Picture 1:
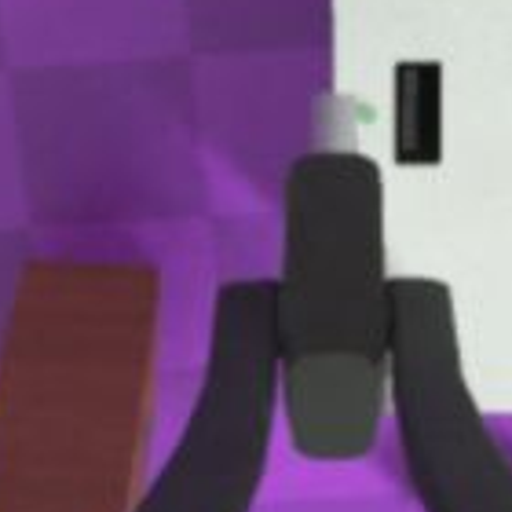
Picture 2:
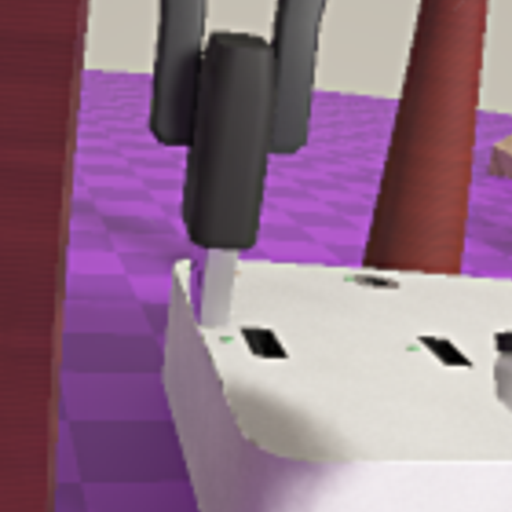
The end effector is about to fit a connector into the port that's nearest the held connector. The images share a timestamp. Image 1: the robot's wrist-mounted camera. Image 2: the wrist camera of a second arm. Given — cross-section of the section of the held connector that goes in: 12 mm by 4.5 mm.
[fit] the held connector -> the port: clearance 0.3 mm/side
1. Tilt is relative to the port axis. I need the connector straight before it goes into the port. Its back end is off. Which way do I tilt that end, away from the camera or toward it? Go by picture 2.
Away from the camera.
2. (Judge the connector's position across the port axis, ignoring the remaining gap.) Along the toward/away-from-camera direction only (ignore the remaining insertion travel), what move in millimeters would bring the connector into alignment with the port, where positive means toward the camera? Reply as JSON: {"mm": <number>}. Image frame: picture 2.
{"mm": -2.3}
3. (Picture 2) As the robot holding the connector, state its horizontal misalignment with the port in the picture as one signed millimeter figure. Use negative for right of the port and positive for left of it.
+8.5 mm
